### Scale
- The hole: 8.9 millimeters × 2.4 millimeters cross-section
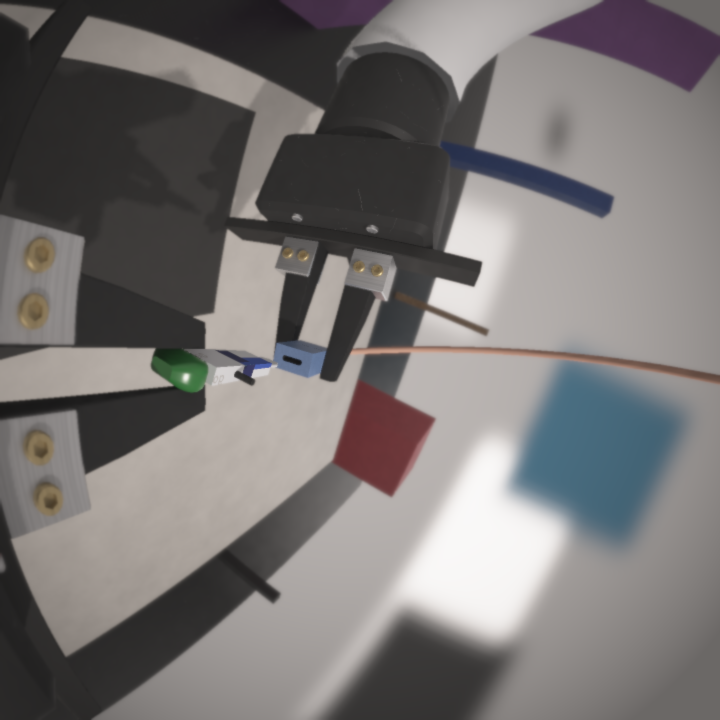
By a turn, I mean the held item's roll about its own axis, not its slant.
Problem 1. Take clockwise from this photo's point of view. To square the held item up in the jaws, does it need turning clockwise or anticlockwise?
Anticlockwise
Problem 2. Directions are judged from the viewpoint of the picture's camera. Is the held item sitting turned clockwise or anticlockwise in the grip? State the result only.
Clockwise
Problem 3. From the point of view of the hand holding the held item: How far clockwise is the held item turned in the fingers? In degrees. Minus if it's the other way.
+21
